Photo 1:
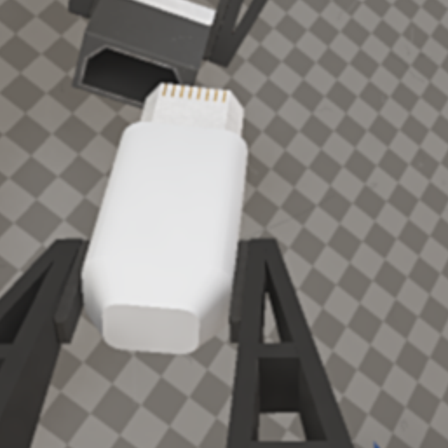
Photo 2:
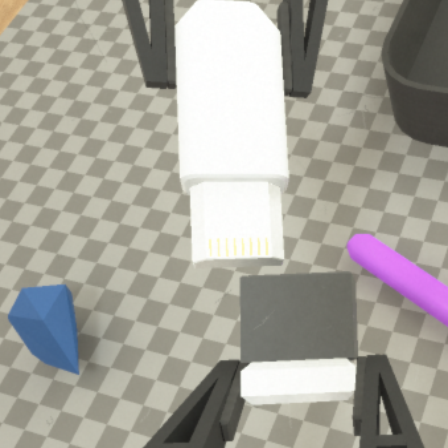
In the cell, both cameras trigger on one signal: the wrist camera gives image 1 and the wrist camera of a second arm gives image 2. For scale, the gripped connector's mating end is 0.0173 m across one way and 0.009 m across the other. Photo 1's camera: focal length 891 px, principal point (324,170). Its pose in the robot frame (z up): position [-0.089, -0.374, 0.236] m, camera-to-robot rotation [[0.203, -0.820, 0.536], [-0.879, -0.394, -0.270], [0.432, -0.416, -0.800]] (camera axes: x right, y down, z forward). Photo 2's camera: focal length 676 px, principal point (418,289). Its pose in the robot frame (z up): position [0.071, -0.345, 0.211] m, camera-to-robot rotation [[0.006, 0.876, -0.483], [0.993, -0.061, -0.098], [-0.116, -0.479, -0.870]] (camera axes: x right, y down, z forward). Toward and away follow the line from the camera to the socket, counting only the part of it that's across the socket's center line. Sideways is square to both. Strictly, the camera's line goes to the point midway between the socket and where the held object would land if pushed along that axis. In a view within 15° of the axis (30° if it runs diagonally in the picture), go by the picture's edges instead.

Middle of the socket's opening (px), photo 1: (134,78)
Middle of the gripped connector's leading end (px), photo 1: (195,107)
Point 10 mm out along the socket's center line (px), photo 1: (122,109)
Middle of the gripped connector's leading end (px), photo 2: (239,263)
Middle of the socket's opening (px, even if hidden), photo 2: (300,278)
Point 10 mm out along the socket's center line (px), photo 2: (299,228)
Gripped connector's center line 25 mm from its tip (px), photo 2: (233,140)
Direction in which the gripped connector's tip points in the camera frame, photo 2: [0.08, 0.99, -0.14]
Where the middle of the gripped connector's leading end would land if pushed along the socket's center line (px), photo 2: (239,280)
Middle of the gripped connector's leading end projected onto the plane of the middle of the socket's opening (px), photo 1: (198,96)

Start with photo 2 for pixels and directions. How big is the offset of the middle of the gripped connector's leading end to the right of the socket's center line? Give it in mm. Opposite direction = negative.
-11.8

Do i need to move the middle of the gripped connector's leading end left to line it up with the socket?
No

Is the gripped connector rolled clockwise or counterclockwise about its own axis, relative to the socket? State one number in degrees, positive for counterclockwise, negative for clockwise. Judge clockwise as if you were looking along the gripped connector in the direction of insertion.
14

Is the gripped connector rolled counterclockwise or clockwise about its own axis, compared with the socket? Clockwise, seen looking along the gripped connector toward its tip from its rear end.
Counterclockwise

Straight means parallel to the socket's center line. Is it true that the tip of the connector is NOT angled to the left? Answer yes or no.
yes

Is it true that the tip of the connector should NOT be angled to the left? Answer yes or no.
no

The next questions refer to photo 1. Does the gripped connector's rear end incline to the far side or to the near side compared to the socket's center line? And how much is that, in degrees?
0 degrees
